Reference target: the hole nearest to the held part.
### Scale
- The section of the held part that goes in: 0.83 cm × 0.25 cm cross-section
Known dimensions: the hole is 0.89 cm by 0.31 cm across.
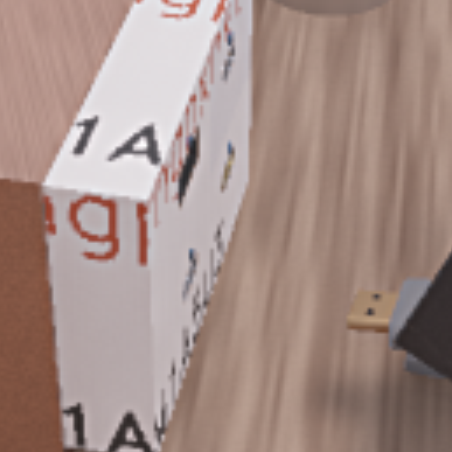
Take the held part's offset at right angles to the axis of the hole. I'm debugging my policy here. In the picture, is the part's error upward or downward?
Downward
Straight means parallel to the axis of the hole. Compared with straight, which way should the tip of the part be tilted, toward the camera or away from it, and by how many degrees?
Toward the camera, 10°
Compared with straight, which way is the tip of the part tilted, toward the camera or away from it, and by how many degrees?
Away from the camera, 10°
